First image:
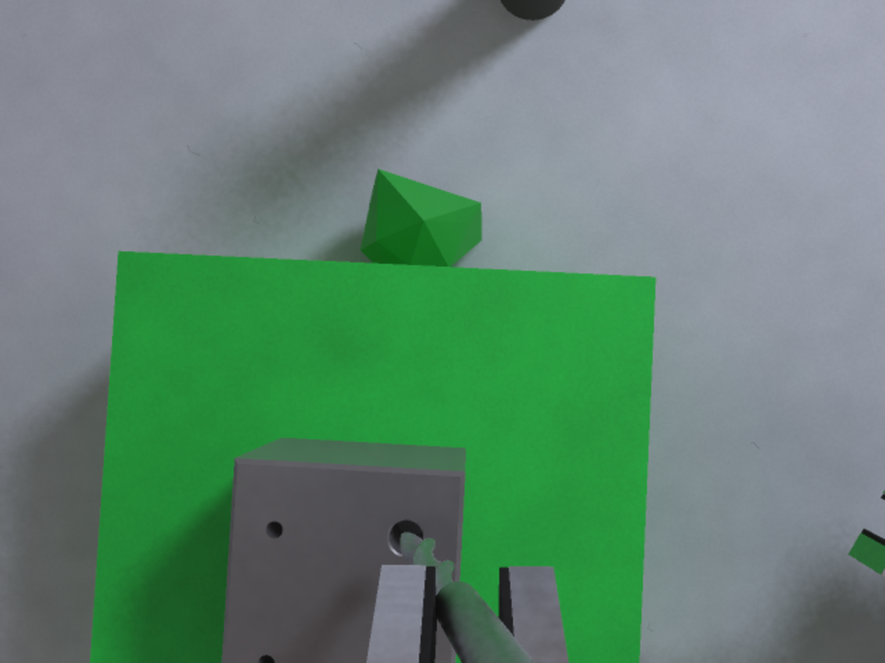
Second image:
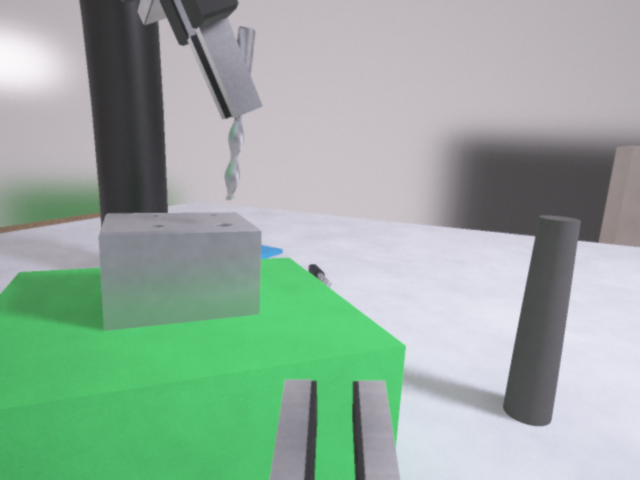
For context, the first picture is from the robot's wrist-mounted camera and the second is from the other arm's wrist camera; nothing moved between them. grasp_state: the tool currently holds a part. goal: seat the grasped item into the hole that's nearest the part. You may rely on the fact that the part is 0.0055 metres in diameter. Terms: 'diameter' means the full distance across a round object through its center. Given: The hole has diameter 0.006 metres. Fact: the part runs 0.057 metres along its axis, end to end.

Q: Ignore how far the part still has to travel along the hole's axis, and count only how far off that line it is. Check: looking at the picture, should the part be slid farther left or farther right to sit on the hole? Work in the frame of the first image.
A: Farther left
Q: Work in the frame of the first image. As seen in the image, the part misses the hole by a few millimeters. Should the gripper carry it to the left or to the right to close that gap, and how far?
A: To the left, 2.3 mm
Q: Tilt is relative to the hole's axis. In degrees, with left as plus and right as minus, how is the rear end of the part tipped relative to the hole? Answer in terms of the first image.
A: -13°
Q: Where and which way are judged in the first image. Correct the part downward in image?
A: Yes
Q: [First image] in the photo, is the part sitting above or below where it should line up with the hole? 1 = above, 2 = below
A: 1
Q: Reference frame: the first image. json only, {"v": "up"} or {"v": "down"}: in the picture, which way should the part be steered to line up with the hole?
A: {"v": "down"}
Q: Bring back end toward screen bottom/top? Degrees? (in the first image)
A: Toward screen bottom, 2°
